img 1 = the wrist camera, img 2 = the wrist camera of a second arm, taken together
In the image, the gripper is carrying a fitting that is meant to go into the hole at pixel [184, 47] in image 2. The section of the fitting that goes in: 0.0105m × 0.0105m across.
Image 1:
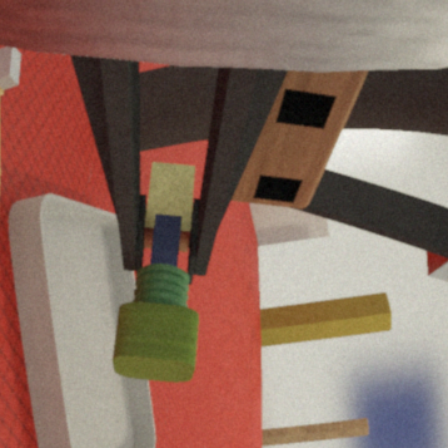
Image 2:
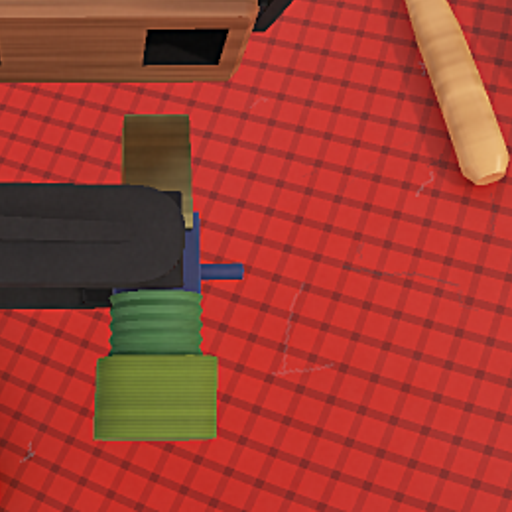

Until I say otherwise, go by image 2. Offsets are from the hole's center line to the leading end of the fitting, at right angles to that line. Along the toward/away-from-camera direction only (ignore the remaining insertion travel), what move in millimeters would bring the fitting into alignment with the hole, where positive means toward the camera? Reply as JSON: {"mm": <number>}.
{"mm": 26.7}
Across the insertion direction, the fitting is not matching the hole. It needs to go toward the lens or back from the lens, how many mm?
Toward the lens, 26.7 mm.
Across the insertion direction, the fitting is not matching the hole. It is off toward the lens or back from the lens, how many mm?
Back from the lens, 26.7 mm.
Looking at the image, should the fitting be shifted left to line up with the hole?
No
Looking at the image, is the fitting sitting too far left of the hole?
Yes
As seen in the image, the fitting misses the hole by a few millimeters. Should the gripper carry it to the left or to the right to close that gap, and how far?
To the right, 5.1 mm
